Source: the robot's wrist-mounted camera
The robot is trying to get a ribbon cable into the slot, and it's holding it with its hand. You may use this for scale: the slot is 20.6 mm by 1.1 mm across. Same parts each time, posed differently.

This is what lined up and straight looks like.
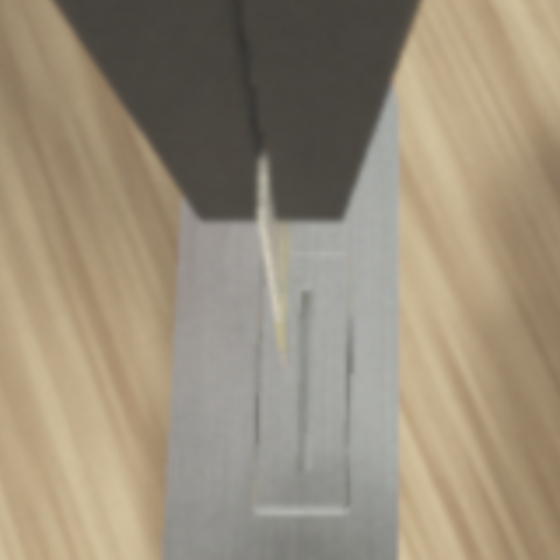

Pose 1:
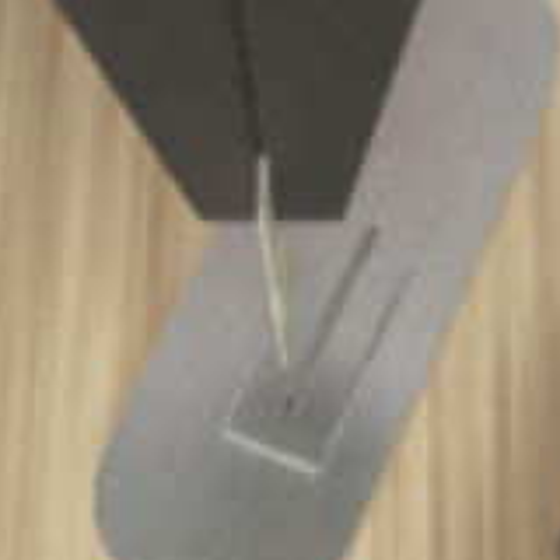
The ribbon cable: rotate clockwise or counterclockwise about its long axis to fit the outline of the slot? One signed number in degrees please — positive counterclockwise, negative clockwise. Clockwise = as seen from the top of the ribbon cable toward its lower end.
-22.7
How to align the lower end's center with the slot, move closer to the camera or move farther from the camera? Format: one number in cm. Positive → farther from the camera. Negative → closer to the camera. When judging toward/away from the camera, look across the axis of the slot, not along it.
-0.17
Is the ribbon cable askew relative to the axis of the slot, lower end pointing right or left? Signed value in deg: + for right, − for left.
1.2
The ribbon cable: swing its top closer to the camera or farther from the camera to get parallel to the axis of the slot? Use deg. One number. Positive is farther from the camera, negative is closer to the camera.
-1.2
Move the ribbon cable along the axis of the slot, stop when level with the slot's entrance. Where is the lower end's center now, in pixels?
[291, 299]

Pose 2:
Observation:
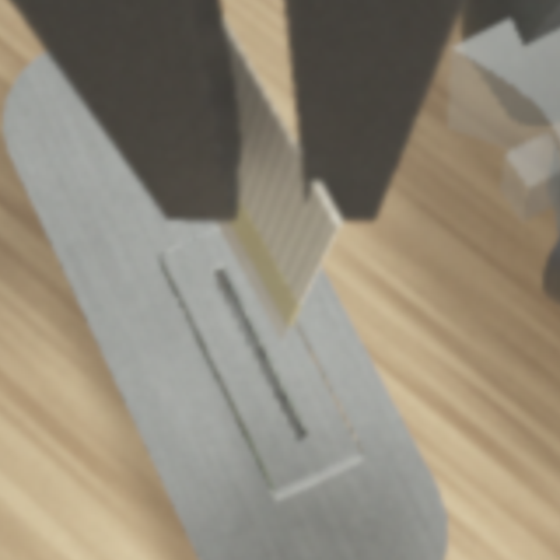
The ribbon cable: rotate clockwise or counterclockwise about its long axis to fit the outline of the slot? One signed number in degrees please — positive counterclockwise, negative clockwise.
-4.0
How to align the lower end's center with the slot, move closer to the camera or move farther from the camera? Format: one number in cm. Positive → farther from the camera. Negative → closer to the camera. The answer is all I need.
-0.19
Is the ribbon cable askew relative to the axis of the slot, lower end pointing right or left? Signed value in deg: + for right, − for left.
-10.4
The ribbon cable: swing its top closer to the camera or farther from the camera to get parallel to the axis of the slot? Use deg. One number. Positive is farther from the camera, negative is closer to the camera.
7.9
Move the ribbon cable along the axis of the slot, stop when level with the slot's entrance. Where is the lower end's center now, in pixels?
[249, 334]

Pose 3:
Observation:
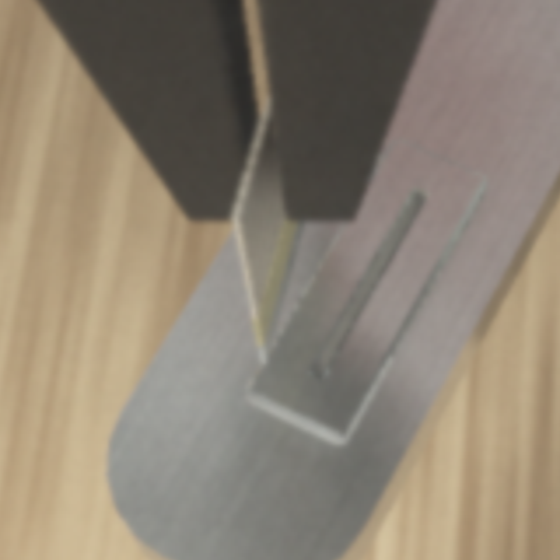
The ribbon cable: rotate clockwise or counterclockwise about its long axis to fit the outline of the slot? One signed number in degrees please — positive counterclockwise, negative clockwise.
-14.5
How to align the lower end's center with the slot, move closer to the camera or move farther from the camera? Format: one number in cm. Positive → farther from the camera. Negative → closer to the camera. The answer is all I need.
-0.15
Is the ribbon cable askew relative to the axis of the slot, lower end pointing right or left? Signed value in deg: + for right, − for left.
-0.9
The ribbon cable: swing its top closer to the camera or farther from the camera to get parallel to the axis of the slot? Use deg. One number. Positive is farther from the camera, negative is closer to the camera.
2.1
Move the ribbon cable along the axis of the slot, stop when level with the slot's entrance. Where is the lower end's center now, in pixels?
[293, 274]

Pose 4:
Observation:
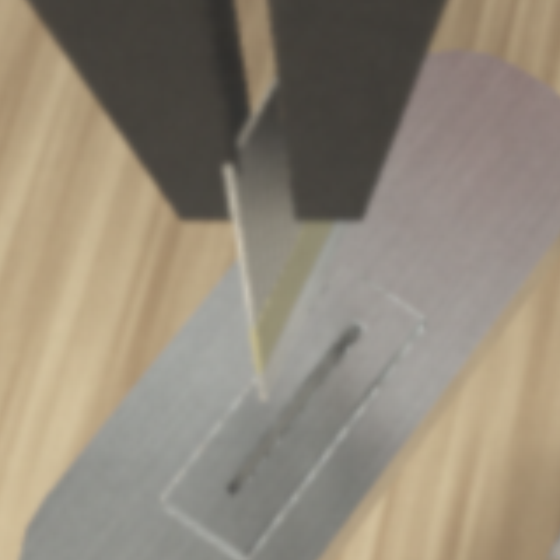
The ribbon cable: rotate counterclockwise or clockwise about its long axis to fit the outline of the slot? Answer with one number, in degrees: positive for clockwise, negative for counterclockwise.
16.3
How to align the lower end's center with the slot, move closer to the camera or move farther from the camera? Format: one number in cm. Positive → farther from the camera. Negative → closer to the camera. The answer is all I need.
-0.45
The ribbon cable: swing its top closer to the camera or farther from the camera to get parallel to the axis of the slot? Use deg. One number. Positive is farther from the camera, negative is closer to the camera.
-15.5
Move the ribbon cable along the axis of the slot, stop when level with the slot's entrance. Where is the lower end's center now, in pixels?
[310, 360]

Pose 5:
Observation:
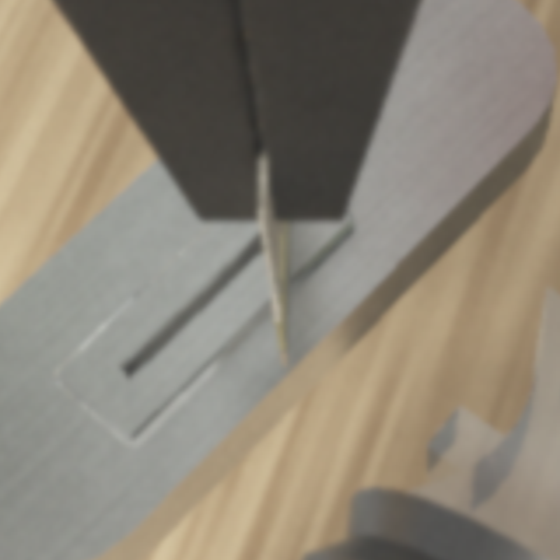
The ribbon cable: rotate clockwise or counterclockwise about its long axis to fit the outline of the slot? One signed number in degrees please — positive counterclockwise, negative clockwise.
-41.5
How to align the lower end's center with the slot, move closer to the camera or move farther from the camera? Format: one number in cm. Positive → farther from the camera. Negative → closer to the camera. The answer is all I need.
-0.06
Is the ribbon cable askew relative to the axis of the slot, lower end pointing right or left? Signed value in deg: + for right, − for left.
-0.6
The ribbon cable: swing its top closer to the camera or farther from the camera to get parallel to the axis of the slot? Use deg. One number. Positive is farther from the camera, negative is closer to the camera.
2.9
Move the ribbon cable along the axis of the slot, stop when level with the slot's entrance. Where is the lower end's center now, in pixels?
[289, 270]
